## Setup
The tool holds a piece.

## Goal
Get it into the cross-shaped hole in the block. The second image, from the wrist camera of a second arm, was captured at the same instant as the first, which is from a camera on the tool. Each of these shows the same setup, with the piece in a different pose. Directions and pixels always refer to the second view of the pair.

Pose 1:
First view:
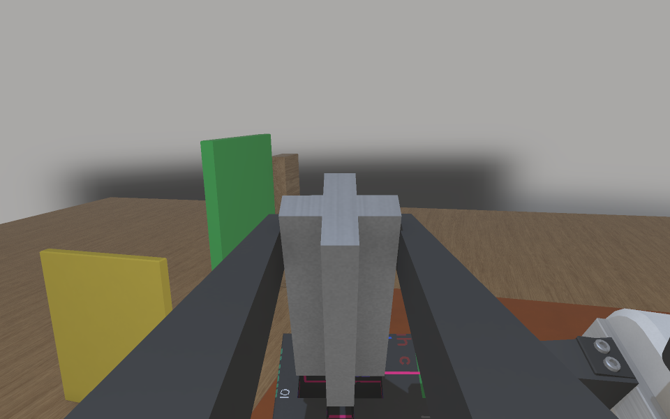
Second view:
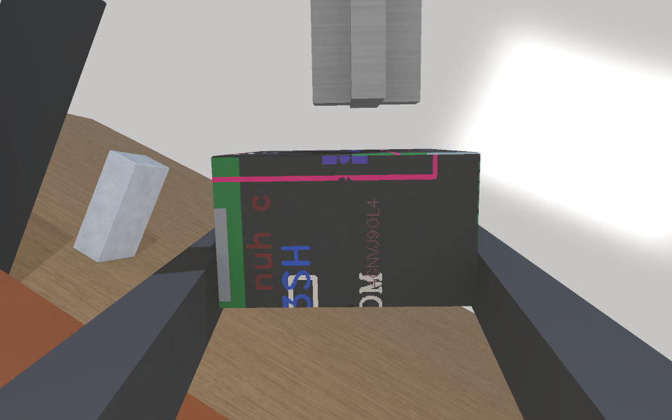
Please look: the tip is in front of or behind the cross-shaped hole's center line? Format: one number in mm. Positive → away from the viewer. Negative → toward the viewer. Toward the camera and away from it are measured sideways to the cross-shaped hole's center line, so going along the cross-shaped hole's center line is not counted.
0.0
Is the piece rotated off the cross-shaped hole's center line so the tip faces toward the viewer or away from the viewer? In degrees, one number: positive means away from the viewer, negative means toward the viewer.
0
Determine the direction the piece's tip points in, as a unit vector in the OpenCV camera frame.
[0.01, 0.99, 0.14]
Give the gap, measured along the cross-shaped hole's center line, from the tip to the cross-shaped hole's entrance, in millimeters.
11.3

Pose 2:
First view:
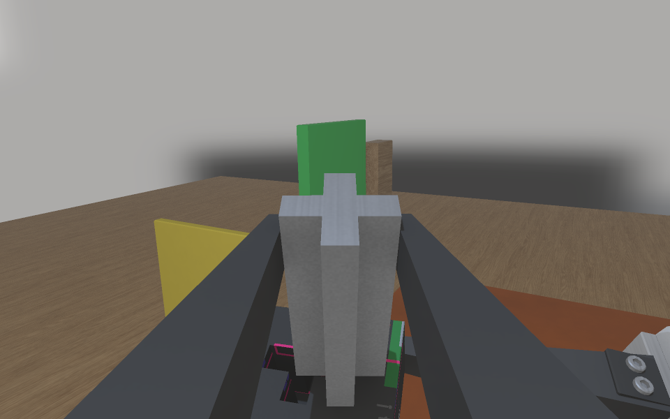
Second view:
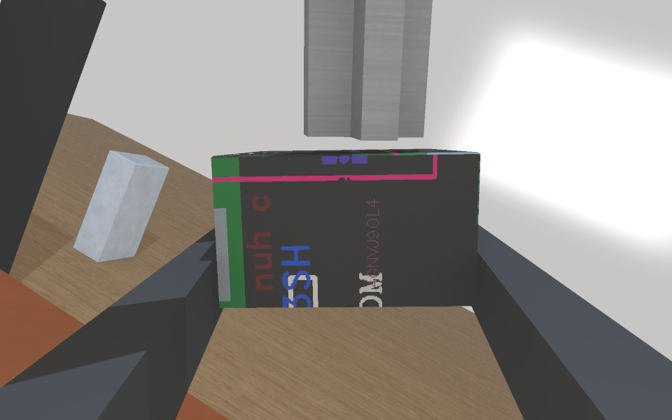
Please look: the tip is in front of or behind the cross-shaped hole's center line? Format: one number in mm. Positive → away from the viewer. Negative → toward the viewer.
-11.5
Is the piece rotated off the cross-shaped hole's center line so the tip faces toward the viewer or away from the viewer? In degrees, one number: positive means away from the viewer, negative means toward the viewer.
+5
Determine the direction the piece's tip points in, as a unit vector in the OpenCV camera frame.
[-0.02, 0.97, 0.23]
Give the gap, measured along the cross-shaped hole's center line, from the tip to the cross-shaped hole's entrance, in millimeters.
3.5

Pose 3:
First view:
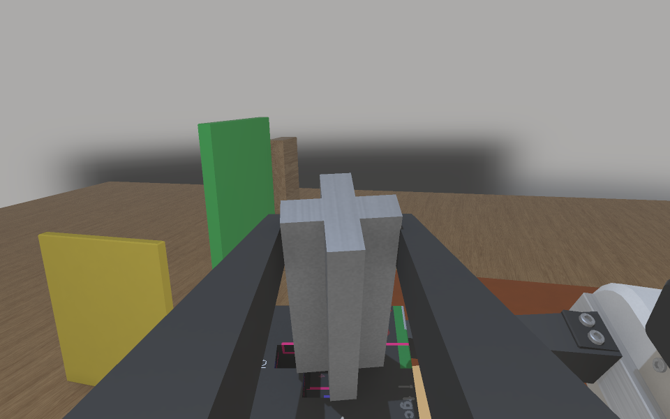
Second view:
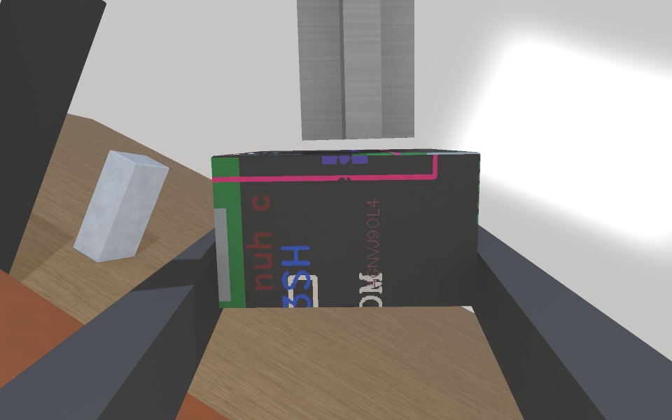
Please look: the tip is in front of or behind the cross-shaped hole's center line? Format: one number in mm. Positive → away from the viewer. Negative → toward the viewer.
-6.5
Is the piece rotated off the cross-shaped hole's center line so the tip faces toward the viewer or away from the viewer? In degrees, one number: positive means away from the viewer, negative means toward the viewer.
0
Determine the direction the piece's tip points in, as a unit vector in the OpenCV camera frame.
[0.03, 0.99, 0.15]
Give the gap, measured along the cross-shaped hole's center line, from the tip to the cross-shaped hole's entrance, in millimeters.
2.8

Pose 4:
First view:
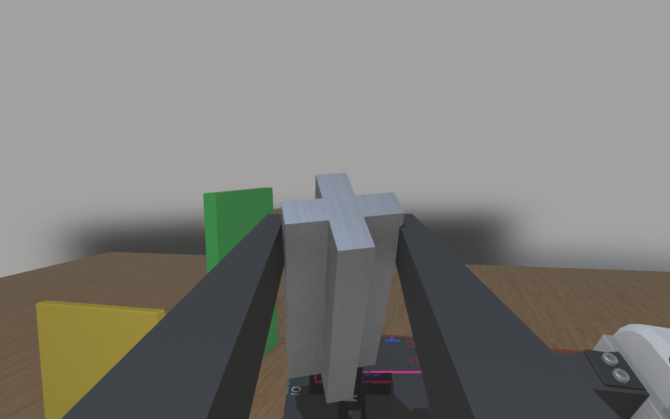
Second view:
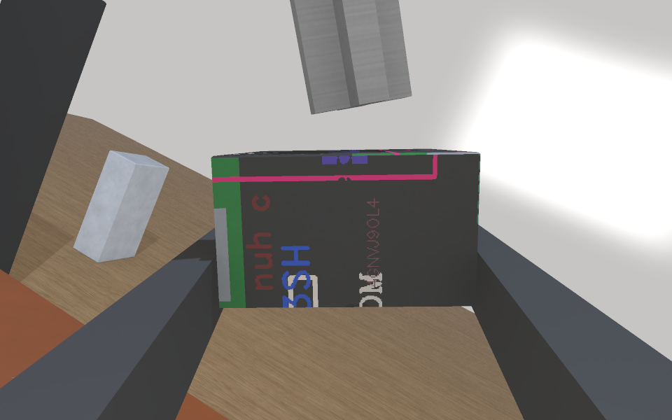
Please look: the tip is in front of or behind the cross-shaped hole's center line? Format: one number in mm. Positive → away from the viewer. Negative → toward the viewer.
+6.0
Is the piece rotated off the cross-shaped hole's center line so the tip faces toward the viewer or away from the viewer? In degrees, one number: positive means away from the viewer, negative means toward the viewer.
+4
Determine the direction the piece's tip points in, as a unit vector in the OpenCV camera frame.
[0.18, 0.96, 0.19]
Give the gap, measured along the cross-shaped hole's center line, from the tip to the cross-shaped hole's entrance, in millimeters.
11.4

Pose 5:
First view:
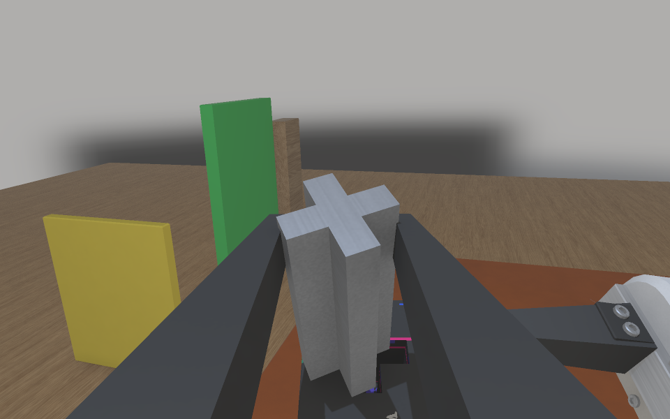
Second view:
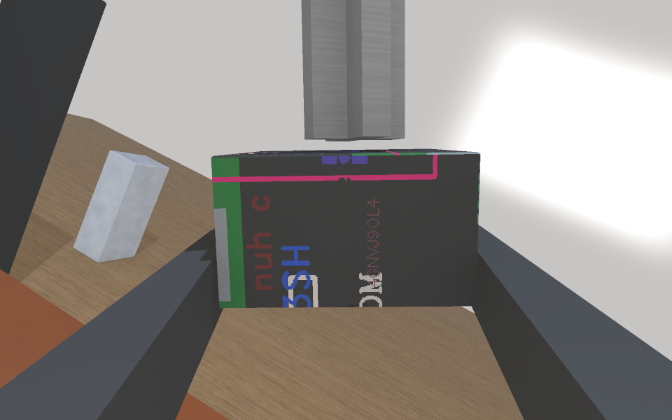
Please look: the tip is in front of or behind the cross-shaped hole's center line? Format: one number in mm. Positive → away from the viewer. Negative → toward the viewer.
+6.1
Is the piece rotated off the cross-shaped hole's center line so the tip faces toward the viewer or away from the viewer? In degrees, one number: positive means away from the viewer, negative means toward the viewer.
-2
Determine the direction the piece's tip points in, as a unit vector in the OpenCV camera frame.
[0.02, 0.99, 0.11]
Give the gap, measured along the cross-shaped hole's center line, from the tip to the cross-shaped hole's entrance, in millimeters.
2.9

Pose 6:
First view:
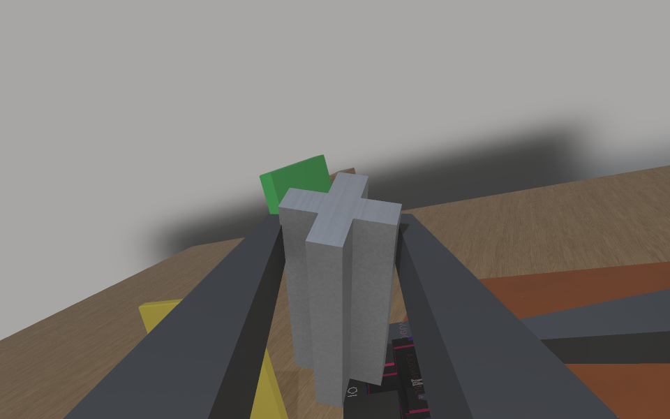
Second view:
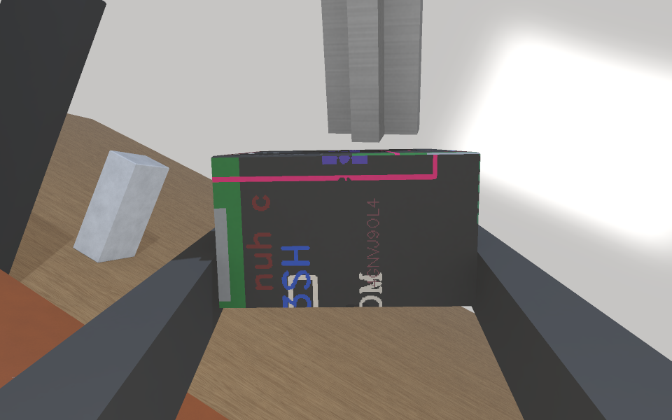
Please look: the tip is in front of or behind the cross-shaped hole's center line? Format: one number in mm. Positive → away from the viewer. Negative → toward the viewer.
+19.1
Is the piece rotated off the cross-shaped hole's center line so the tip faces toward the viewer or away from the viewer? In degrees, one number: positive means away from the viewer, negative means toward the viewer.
+15
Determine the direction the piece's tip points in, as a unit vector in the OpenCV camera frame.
[0.05, 0.92, 0.39]
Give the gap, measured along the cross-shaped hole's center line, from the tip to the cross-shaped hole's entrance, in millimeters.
5.2
